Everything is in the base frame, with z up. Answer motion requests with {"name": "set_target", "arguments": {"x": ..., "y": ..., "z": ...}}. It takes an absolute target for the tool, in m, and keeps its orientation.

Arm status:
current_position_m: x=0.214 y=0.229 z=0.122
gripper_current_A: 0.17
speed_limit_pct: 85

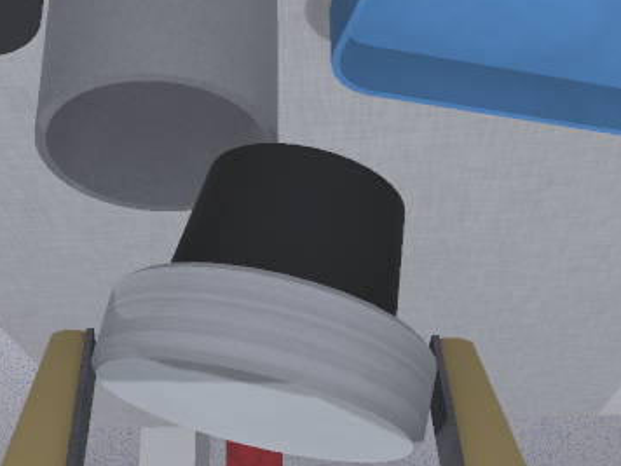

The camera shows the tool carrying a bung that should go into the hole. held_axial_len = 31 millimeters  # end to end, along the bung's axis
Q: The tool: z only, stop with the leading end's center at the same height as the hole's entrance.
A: {"name": "set_target", "arguments": {"x": 0.214, "y": 0.229, "z": 0.114}}

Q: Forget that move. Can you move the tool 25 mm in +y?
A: {"name": "set_target", "arguments": {"x": 0.214, "y": 0.254, "z": 0.122}}
